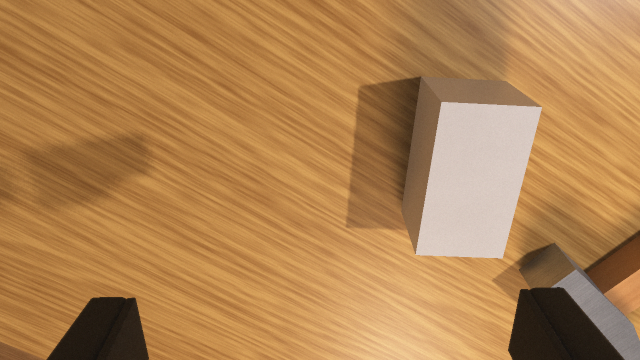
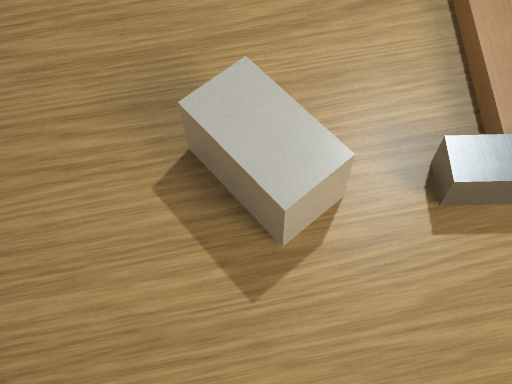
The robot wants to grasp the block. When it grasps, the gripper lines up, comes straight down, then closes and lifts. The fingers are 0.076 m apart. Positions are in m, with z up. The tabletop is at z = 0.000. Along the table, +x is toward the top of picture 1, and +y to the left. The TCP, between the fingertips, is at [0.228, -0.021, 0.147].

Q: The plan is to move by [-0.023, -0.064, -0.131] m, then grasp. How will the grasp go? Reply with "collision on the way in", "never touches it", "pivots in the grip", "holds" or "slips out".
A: holds
